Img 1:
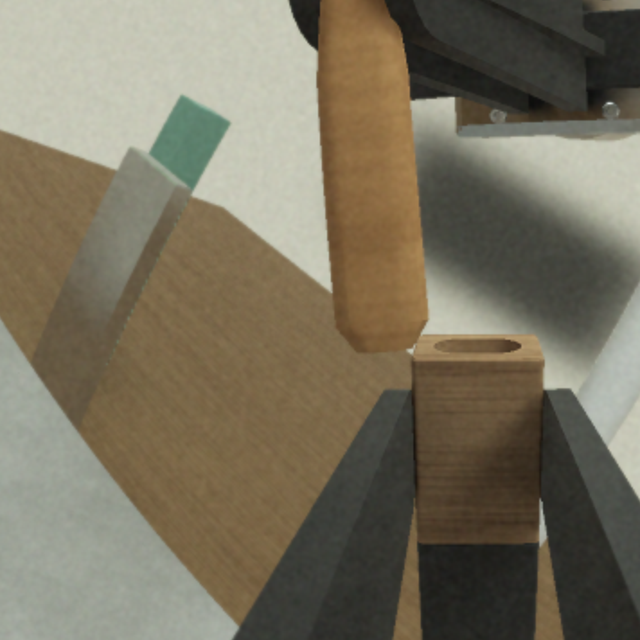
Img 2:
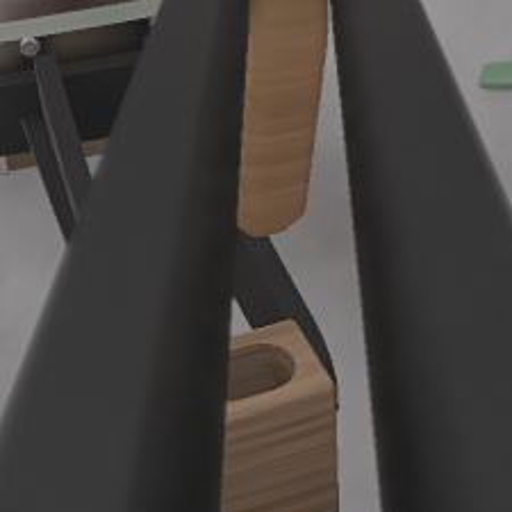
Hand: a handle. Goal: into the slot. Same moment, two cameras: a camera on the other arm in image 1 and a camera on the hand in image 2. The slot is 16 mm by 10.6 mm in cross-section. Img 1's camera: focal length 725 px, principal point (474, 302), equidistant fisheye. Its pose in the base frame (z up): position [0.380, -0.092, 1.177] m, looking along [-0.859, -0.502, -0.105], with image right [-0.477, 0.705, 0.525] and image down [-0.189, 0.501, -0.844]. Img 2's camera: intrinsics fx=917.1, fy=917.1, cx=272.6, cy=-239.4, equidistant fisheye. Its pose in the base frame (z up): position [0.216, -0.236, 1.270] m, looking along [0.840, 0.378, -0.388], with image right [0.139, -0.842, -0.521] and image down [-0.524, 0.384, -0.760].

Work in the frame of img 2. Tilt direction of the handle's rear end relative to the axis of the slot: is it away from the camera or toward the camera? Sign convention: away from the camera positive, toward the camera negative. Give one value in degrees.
-7
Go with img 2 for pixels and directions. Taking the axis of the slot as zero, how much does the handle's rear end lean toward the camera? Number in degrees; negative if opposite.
7
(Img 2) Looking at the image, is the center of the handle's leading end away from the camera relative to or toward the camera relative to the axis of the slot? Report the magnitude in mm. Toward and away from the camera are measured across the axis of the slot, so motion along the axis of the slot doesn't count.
away, 29.1 mm
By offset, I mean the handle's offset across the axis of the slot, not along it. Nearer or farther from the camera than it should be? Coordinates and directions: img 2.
farther
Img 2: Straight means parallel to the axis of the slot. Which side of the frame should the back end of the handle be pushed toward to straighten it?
Left
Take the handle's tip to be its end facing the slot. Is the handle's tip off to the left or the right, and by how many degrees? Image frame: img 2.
The left, 7°
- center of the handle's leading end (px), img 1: (384, 350)
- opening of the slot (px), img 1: (477, 345)
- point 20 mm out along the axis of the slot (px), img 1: (477, 235)
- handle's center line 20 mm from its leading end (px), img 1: (372, 212)
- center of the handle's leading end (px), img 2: (265, 225)
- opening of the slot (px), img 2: (244, 372)
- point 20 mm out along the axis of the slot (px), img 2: (233, 281)
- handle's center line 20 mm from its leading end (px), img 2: (273, 141)
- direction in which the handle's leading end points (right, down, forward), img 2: [-0.08, 0.95, 0.29]
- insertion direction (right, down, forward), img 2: [0.06, 0.98, 0.18]
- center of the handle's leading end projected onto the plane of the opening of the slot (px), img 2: (267, 251)
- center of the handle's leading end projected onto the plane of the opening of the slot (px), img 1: (386, 391)
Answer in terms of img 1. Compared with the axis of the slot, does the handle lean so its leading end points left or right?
right
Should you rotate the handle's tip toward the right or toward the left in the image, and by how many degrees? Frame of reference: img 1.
Toward the left, 4°
